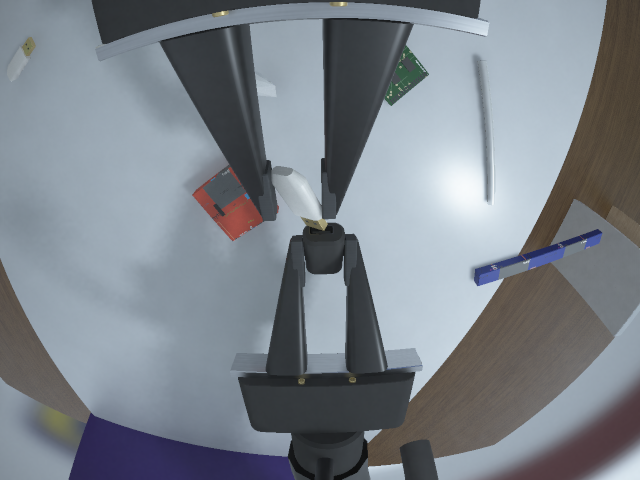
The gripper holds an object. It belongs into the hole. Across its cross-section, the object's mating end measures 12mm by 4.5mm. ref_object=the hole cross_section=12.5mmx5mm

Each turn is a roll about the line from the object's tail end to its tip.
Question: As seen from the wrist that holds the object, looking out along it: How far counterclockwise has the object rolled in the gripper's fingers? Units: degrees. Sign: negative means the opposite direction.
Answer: -31
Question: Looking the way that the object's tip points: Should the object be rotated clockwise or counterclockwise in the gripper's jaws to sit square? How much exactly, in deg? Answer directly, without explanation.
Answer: 31° counterclockwise
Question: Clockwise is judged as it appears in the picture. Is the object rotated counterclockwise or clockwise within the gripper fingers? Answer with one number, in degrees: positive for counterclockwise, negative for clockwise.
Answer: -31
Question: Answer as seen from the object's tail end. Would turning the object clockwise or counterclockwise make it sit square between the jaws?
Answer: Counterclockwise
